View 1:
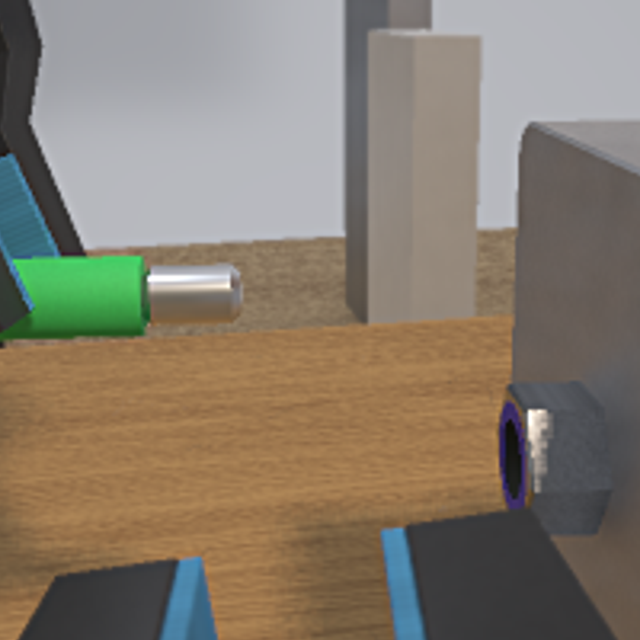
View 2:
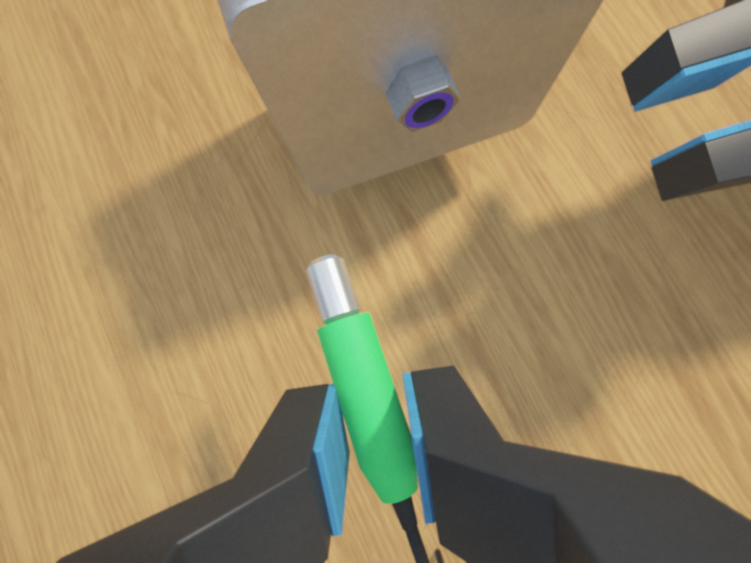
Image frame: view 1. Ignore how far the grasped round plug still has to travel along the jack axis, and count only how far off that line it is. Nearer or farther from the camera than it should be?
farther
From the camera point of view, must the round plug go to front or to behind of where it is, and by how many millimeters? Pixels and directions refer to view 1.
To front, 31 mm
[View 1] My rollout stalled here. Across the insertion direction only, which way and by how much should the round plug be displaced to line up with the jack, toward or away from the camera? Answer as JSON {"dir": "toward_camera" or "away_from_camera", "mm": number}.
{"dir": "toward_camera", "mm": 31}
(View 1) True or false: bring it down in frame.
True
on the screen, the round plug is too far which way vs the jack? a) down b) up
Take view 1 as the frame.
b
